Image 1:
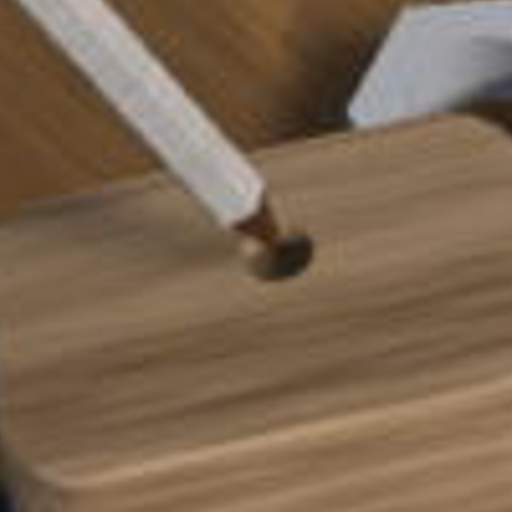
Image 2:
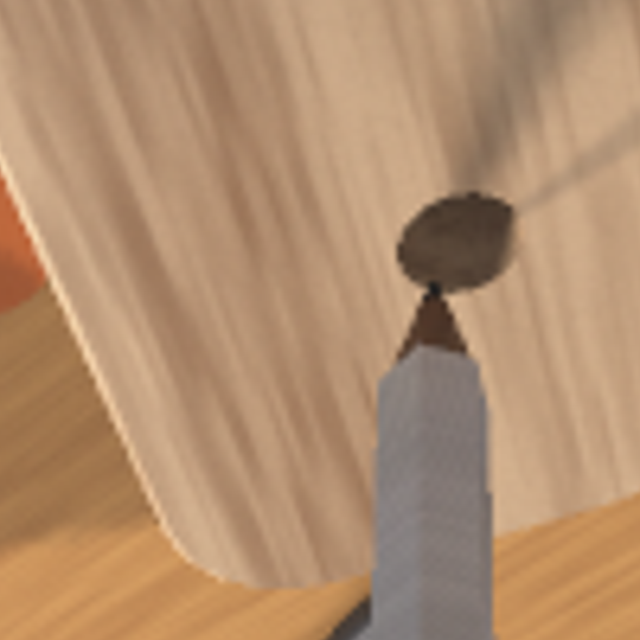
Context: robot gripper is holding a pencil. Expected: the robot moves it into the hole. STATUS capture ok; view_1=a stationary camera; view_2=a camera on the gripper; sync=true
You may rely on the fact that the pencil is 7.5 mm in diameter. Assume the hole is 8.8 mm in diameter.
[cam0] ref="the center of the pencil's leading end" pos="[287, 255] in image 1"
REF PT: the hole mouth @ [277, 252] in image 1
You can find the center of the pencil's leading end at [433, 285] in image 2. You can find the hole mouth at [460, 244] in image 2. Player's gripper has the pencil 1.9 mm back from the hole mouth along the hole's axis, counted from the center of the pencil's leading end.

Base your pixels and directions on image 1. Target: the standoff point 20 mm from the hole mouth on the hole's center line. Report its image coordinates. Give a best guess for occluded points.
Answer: [255, 137]
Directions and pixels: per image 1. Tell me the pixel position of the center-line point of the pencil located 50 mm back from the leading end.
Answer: [93, 38]
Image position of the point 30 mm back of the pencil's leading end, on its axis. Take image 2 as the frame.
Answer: [433, 531]
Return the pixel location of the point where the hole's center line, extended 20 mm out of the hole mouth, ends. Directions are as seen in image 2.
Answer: [515, 471]
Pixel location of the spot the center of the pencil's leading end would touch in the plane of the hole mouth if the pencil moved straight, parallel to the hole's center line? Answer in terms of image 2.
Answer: [429, 264]
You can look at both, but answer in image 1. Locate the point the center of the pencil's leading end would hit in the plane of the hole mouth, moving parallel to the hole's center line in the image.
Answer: [289, 266]
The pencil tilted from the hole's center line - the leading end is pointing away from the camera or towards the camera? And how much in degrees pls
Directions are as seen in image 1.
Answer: Away, 7 degrees
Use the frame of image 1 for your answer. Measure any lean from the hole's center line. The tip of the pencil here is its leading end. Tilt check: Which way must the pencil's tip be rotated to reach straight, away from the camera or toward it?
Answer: The tip must be rotated 7° toward the camera.
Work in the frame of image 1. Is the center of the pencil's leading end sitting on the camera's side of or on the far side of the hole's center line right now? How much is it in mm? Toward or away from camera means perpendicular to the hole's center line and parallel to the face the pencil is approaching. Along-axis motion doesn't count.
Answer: Camera's side, 2.4 mm
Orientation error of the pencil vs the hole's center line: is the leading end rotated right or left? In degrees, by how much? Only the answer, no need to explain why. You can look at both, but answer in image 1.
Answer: Right, 19 degrees
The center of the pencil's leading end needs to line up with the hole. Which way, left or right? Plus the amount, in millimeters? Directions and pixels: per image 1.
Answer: Left, 1.1 mm
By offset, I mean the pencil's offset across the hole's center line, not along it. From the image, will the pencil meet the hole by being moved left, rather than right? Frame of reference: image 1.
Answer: Yes
